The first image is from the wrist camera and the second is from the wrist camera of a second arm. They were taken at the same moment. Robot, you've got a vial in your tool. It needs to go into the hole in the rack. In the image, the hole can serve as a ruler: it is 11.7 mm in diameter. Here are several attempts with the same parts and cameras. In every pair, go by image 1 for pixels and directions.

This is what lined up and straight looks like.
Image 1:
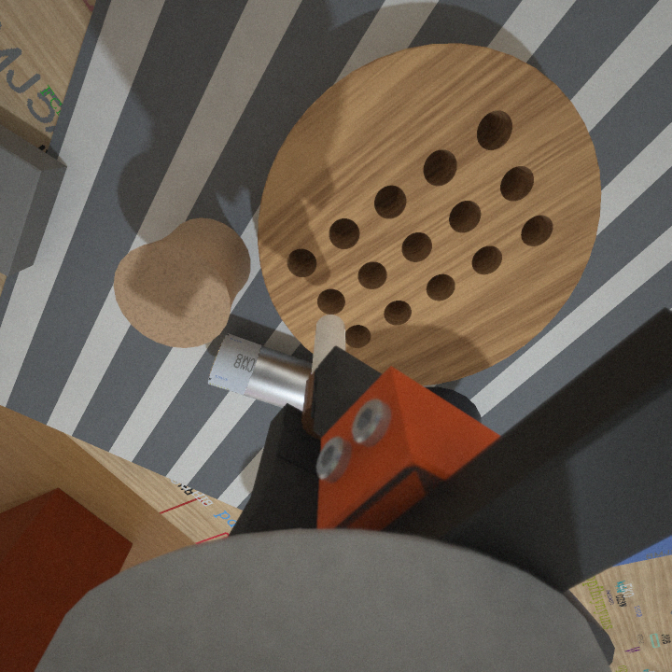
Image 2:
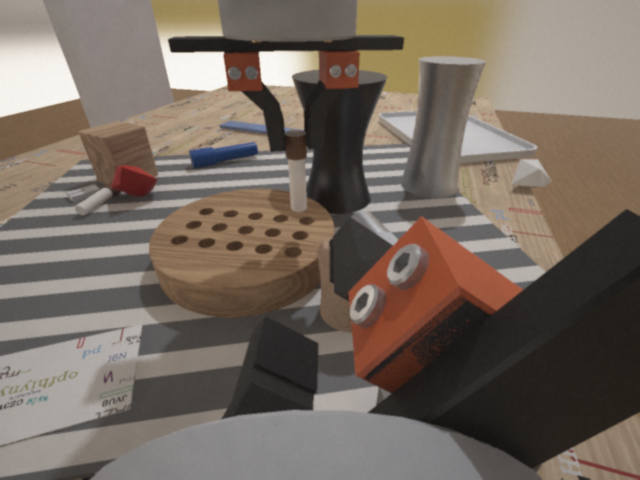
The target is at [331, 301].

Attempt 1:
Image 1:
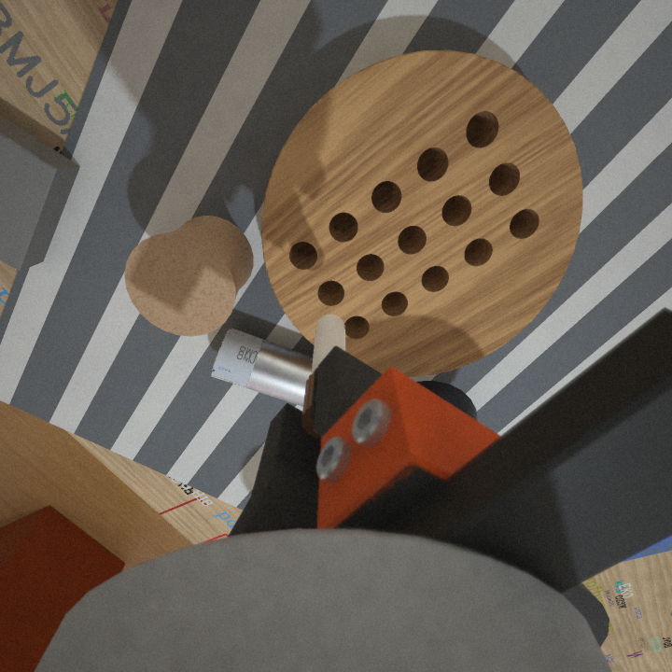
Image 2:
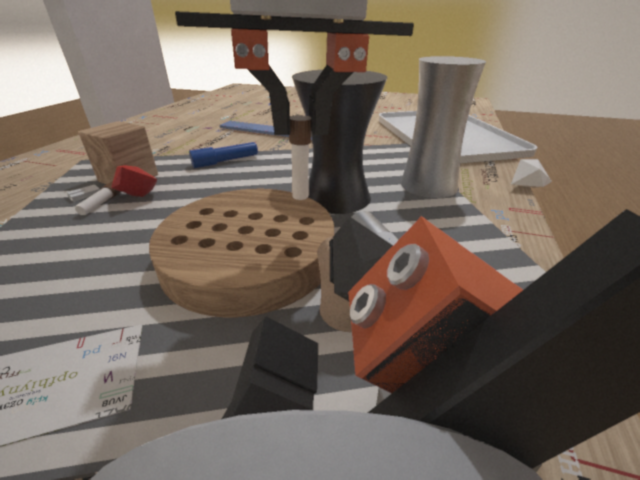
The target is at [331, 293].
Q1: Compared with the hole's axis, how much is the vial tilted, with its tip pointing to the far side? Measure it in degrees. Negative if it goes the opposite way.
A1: -2.3
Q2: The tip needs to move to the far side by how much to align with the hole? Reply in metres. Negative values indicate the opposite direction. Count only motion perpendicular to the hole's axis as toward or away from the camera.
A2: -0.001
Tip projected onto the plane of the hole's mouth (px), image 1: [330, 296]

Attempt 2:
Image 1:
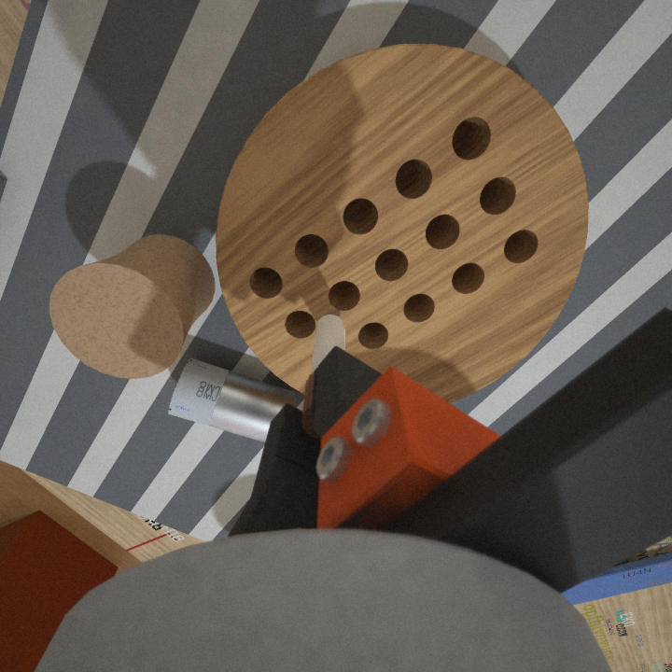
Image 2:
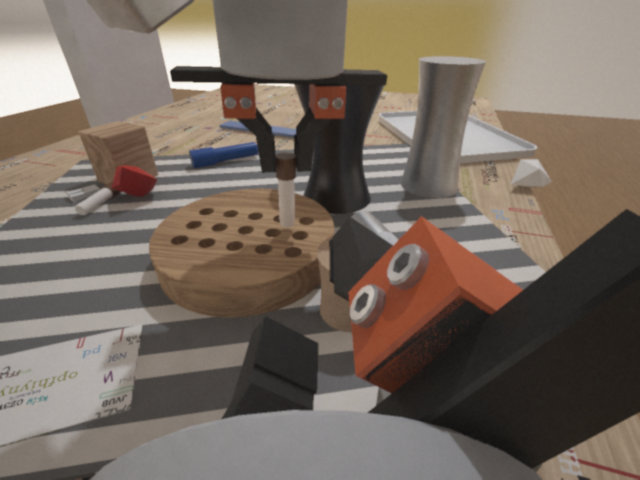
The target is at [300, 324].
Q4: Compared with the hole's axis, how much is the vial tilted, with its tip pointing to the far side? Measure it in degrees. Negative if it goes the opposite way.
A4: -1.9
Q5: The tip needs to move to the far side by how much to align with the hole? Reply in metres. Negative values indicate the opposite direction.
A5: +0.003
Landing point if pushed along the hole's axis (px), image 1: [330, 320]

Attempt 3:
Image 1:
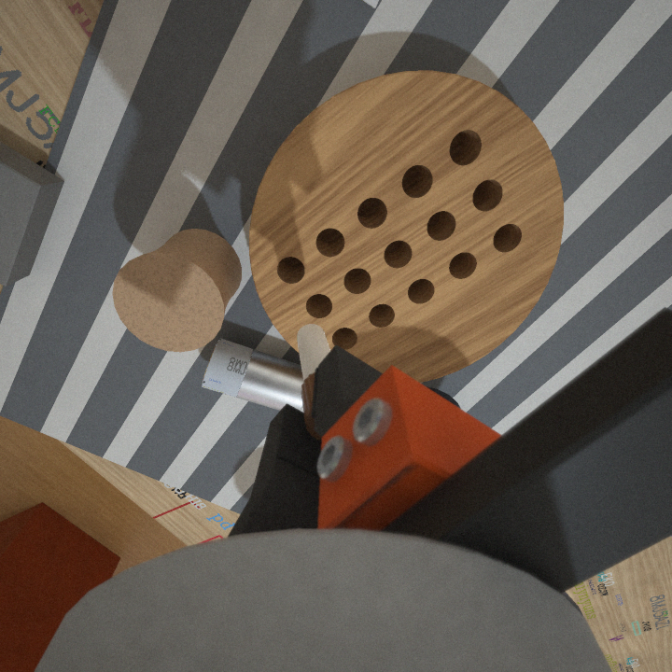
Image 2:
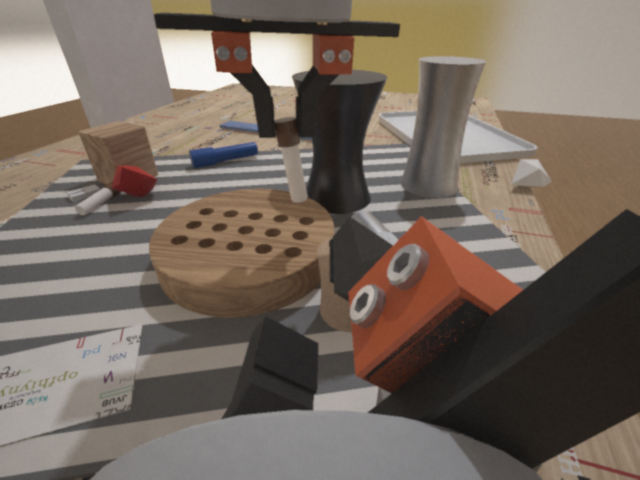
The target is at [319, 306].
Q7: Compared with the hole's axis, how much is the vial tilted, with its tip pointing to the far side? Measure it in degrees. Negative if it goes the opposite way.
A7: +3.9
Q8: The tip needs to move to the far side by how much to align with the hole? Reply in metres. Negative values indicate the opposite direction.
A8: +0.001
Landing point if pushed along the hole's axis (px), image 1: [312, 303]

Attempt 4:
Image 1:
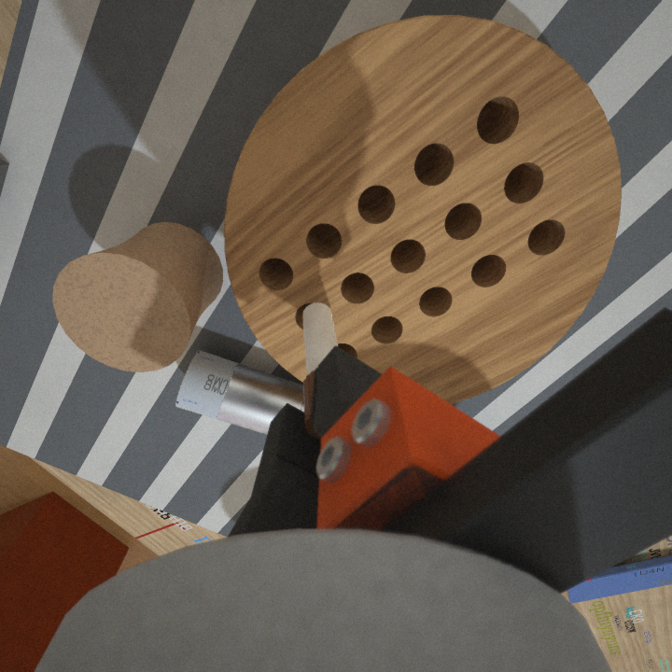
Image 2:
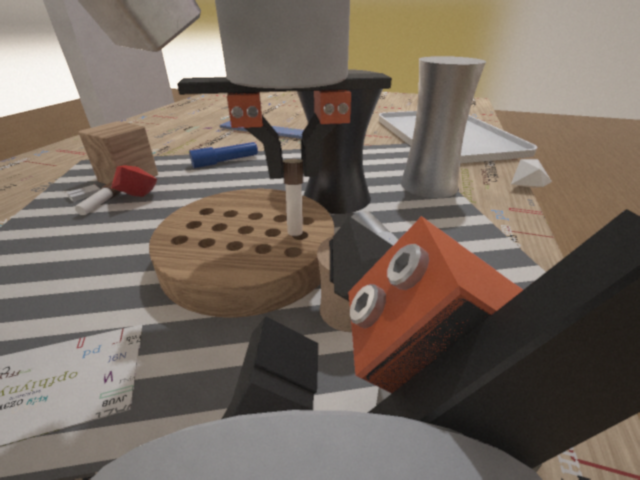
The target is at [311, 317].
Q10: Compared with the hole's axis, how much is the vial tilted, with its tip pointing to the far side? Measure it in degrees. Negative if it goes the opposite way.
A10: -6.1
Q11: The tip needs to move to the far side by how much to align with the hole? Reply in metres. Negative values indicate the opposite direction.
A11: +0.003
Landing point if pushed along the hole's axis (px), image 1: [317, 311]

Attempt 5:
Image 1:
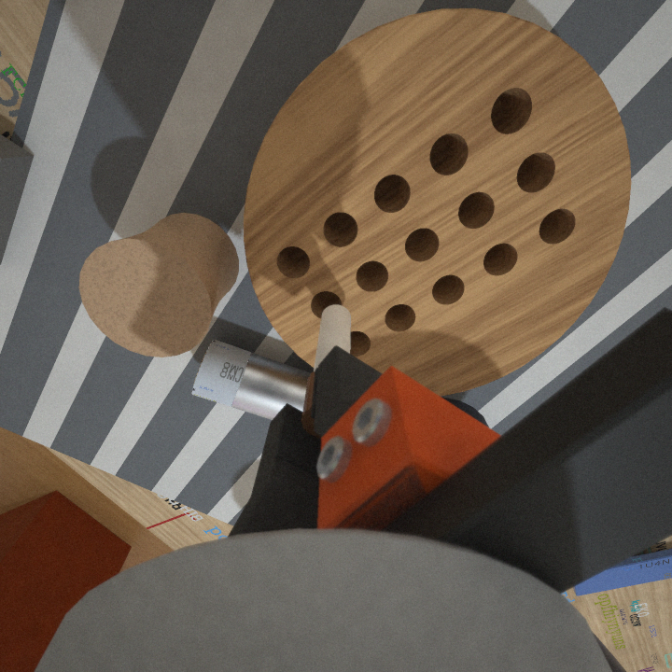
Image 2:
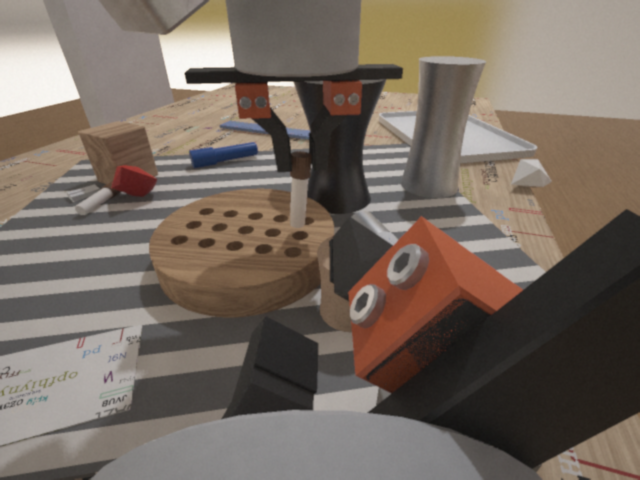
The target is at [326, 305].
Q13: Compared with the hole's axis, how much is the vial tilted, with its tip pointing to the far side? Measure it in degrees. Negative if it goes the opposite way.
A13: -5.6
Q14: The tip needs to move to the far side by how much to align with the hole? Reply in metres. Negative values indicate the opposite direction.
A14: -0.001
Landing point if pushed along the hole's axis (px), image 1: [336, 307]
